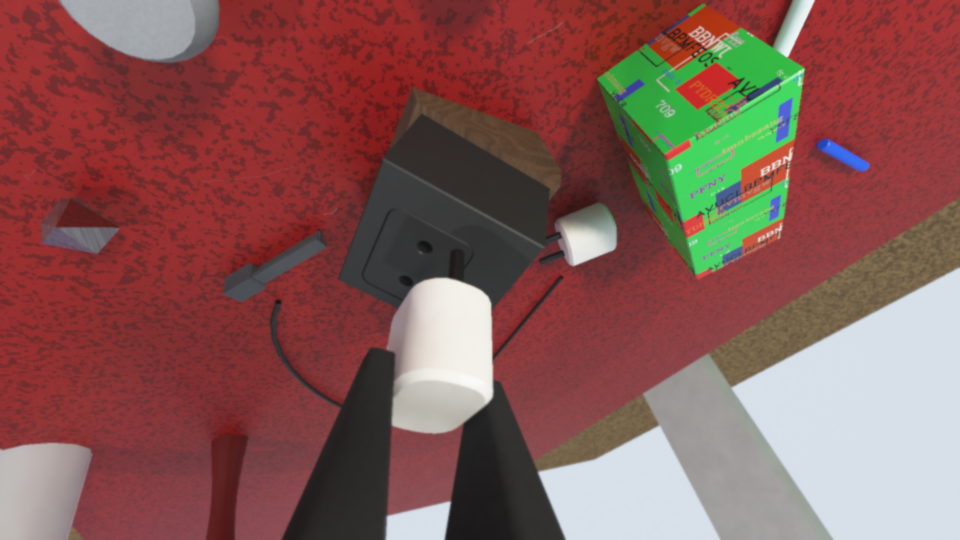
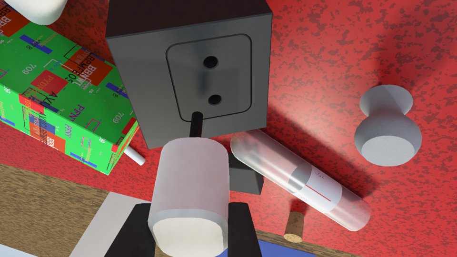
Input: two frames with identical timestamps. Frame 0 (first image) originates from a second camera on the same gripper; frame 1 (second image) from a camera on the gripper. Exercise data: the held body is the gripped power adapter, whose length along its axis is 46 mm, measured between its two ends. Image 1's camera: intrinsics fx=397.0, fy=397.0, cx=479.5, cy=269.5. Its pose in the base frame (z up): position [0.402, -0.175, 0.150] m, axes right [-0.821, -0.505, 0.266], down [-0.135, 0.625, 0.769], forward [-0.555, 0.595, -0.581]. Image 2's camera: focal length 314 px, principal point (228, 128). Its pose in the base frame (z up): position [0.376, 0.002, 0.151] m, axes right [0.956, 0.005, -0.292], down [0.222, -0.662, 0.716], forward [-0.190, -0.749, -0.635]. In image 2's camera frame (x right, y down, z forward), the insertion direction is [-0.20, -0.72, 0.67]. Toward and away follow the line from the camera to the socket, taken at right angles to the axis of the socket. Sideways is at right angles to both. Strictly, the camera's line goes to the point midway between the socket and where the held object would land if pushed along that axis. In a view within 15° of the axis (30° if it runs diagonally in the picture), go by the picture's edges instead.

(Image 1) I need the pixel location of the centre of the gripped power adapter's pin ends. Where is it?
(444, 271)
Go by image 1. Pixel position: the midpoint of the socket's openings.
(414, 265)
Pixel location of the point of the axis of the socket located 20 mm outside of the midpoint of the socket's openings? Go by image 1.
(396, 303)
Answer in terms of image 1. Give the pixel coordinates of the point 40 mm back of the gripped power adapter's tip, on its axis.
(433, 387)
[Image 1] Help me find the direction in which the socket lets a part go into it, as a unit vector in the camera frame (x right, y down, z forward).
[0.17, -0.63, 0.76]
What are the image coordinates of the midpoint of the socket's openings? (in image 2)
(213, 82)
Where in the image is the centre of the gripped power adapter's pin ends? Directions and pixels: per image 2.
(199, 131)
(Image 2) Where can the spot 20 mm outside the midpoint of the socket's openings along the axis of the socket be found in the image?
(222, 117)
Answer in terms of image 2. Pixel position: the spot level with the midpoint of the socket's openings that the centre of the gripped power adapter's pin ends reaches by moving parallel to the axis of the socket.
(196, 112)
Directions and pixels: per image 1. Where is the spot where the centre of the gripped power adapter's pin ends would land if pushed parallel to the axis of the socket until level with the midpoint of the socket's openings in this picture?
(452, 250)
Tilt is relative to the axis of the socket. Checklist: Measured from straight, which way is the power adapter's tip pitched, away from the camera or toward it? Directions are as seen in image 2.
The tip is pitched 2° away from the camera.
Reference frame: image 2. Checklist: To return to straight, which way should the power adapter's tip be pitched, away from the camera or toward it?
The tip should be pitched 2° toward the camera.
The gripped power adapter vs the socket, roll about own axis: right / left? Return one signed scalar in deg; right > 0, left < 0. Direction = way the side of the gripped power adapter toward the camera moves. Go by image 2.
2
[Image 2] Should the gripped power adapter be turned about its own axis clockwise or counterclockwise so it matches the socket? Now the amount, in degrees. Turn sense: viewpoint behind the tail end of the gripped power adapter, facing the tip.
counterclockwise, 2 degrees
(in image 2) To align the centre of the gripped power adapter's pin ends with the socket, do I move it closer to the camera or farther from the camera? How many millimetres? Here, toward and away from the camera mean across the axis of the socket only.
closer, 13.9 mm
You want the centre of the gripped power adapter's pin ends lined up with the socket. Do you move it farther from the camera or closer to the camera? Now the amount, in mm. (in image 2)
closer, 13.9 mm
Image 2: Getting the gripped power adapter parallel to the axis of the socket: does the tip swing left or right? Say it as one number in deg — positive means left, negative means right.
12
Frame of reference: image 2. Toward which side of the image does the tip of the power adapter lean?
Right
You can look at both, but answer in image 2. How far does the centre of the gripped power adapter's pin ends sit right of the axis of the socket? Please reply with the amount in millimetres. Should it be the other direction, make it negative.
-9.6
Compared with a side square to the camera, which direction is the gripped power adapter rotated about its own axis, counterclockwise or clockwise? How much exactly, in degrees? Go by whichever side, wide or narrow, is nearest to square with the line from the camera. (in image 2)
counterclockwise, 9 degrees
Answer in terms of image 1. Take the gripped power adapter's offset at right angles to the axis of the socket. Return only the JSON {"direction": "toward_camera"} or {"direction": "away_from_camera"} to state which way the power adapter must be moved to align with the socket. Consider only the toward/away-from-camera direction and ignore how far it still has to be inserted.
{"direction": "away_from_camera"}
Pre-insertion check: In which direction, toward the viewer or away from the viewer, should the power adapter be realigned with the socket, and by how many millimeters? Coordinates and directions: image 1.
Away from the viewer, 13.6 mm
